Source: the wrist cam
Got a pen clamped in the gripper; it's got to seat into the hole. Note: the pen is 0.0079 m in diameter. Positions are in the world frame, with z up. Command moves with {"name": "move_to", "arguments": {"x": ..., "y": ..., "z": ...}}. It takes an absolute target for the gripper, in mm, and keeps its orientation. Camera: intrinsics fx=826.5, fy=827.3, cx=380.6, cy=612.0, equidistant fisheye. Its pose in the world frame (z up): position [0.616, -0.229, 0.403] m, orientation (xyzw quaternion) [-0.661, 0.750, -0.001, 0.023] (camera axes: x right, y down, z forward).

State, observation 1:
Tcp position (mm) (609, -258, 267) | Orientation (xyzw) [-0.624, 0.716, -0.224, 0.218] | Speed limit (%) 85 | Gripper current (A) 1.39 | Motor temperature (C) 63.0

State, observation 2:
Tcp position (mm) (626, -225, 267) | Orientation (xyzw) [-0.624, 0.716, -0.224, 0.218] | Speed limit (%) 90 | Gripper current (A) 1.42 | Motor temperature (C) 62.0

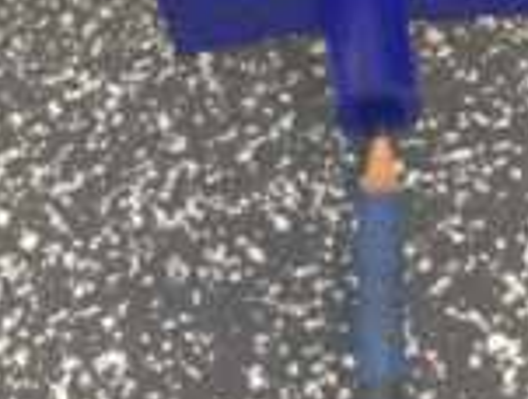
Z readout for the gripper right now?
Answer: 267 mm

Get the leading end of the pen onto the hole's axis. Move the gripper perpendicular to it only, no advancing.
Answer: {"name": "move_to", "arguments": {"x": 626, "y": -225, "z": 270}}

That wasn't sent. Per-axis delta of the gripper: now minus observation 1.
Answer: (17, 33, 0)
